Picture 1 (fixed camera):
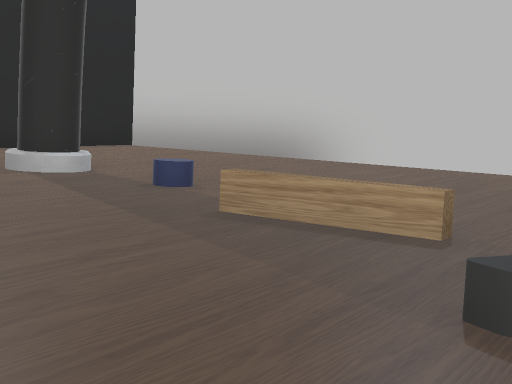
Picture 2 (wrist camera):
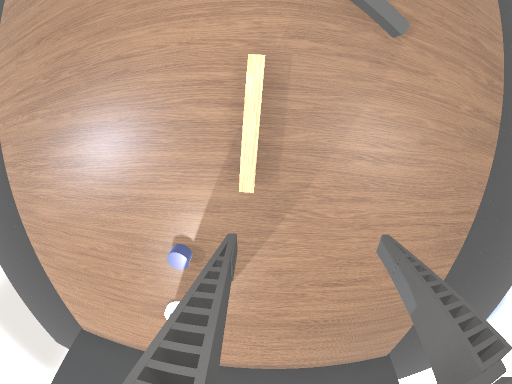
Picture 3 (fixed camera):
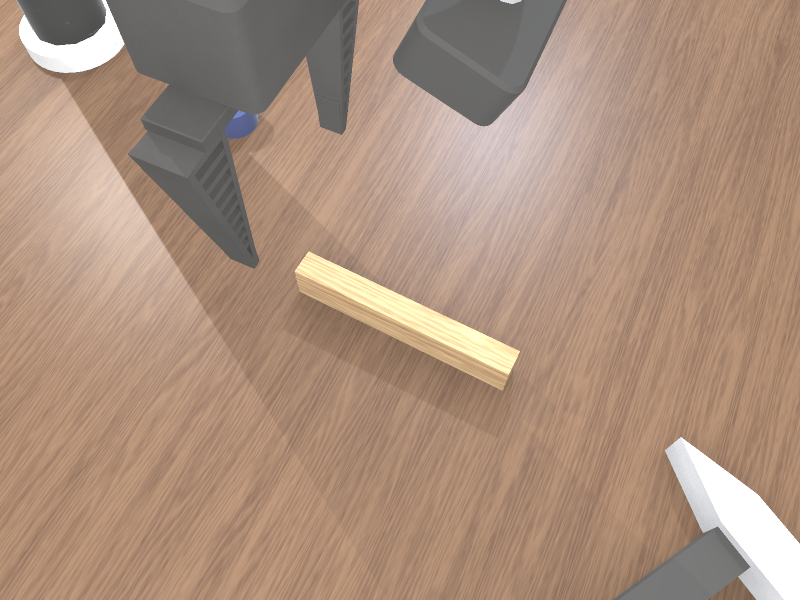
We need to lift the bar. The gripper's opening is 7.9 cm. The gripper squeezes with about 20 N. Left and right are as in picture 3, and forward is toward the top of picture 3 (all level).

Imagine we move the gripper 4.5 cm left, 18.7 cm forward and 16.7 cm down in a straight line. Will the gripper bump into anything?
No.
